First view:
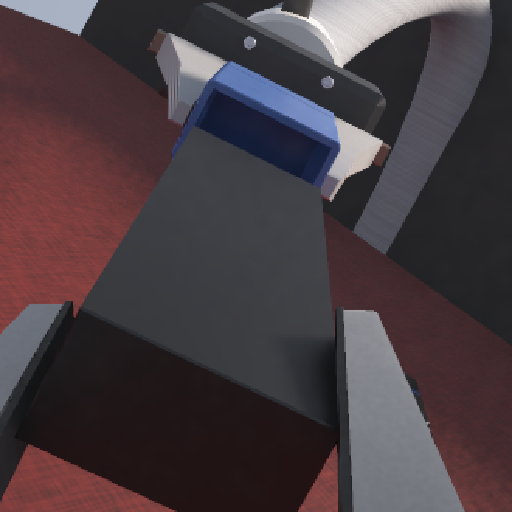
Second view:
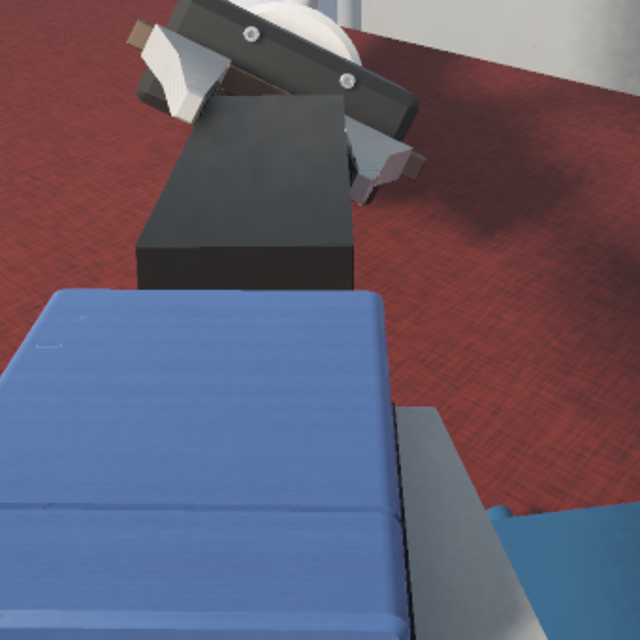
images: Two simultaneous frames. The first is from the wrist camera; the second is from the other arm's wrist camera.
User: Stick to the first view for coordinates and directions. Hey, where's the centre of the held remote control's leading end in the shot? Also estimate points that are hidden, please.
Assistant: [240, 189]
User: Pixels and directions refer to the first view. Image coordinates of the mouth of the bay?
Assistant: [255, 151]
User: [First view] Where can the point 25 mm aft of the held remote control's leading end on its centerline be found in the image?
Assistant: [230, 231]
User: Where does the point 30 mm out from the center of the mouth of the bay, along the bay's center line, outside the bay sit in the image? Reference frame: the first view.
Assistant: [246, 183]
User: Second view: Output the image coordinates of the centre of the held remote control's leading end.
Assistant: [246, 298]
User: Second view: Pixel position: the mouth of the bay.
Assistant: [220, 378]
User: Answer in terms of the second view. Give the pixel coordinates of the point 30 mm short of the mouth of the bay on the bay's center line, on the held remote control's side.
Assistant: [247, 262]
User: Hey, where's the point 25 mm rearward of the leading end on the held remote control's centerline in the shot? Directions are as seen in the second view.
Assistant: [258, 230]
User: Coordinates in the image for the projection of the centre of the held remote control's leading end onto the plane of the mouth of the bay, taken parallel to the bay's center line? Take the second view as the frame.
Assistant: [223, 403]
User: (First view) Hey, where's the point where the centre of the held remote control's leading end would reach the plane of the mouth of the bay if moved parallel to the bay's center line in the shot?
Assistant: [249, 162]
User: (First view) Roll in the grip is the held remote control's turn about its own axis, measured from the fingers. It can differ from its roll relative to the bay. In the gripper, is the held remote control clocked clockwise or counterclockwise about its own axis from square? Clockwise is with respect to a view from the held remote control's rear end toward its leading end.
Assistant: clockwise
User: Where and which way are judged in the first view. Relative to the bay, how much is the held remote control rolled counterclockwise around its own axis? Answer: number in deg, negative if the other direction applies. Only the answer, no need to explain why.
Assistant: 0
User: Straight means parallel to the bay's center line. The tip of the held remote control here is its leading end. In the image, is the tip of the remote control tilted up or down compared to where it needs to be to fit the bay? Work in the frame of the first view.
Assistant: up
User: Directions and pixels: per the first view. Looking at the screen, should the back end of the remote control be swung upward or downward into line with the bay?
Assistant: upward
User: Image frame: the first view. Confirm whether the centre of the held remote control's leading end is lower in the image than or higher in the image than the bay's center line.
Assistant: lower
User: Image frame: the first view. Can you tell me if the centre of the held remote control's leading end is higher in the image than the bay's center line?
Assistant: no
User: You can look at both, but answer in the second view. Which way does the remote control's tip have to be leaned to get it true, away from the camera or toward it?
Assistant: Away
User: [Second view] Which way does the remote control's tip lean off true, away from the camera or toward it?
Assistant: Toward
